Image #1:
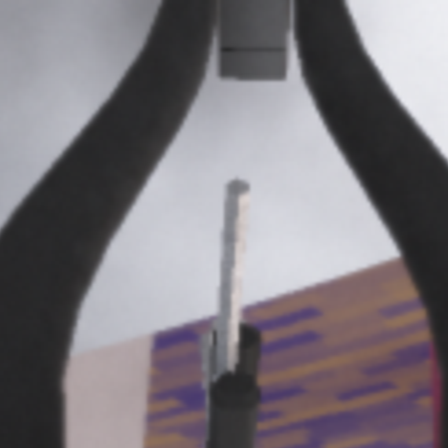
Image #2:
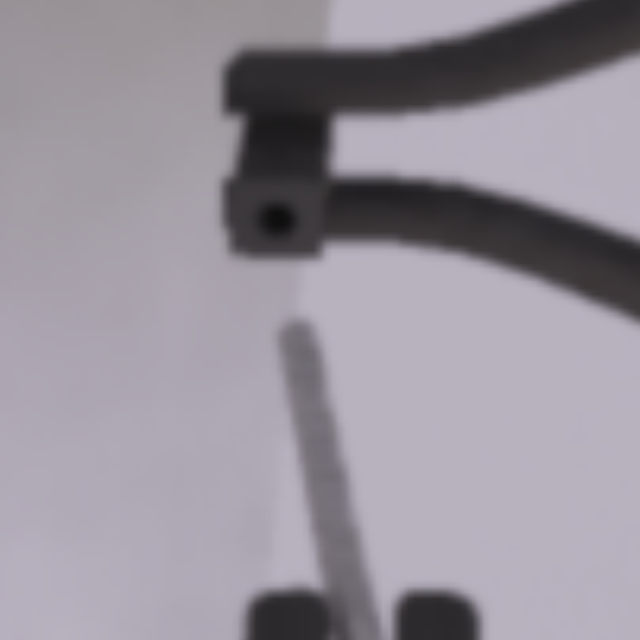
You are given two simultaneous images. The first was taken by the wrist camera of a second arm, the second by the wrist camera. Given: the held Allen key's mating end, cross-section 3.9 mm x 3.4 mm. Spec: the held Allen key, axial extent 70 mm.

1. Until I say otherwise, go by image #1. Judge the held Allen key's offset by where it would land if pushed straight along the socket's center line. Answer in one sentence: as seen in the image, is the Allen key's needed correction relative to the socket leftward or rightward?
Its needed correction is rightward.
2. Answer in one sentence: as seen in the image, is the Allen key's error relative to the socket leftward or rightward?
Its error is leftward.
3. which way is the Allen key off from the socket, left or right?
left
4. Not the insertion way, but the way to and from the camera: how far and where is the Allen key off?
3.7 mm too close to the camera
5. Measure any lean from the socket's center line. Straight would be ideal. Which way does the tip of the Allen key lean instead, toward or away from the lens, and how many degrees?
Away from the lens, 9°
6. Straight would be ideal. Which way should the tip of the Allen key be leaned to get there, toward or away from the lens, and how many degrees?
Toward the lens, 9°
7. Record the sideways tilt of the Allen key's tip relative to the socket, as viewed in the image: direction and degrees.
Right, 3°
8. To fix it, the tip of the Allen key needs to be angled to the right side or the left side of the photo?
It needs to be angled to the left side.
